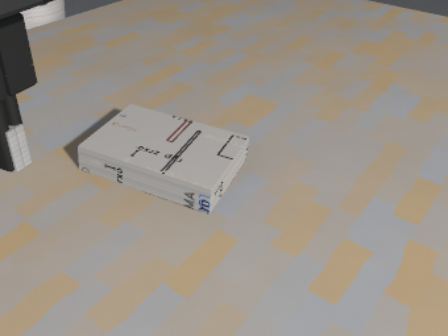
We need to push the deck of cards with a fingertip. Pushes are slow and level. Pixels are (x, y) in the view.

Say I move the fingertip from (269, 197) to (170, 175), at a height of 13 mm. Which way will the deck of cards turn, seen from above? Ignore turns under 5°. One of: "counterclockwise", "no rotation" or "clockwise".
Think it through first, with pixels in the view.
In the view, it goes mostly left.
The center of mass is at (165, 153). Projected to the push's height, it's at (165, 148).
The push's line passes below the center of mass.
Pushing left, below the center of mass, turns it clockwise.
Answer: clockwise
